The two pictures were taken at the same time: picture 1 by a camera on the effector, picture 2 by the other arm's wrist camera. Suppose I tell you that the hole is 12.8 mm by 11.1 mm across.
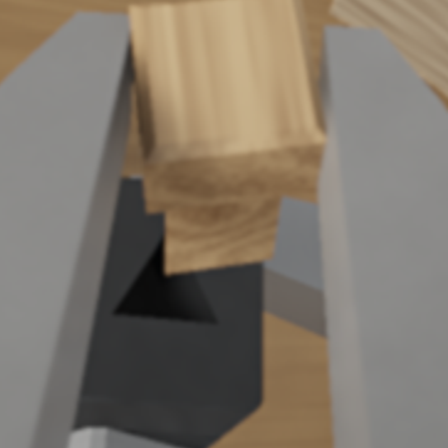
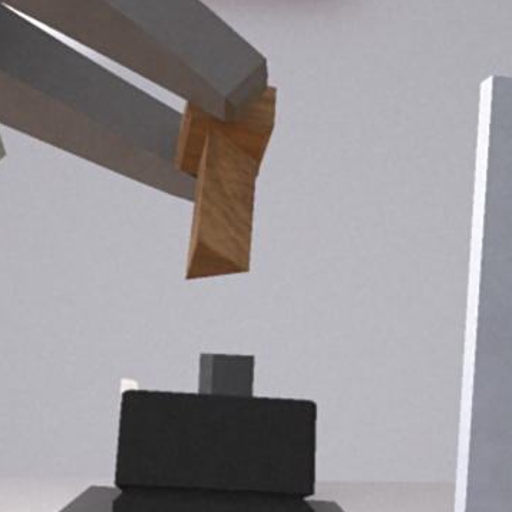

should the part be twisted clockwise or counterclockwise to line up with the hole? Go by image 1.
clockwise
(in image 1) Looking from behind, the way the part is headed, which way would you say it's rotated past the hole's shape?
Counterclockwise.
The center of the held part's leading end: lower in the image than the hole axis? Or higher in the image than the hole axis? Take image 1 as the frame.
lower
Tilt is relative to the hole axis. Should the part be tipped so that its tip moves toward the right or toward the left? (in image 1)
Its tip should move toward the left.
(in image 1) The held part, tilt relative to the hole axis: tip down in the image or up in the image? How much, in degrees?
2° down
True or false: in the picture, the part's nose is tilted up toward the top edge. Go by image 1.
False
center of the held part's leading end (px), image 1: [215, 237]
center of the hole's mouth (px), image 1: [167, 287]
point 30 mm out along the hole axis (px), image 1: [244, 190]
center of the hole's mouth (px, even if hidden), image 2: [217, 410]
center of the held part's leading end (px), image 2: [210, 265]
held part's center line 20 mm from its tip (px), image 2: [220, 168]
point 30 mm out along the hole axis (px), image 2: [227, 219]
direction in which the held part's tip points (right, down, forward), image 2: [-0.06, 0.89, -0.46]
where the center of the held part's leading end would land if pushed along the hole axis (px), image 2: [201, 410]
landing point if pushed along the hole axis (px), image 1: [160, 306]
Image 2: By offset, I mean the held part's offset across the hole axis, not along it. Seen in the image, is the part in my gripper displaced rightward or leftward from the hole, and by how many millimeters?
Leftward, 2.2 mm
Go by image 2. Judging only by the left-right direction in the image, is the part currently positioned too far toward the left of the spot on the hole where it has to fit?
Yes
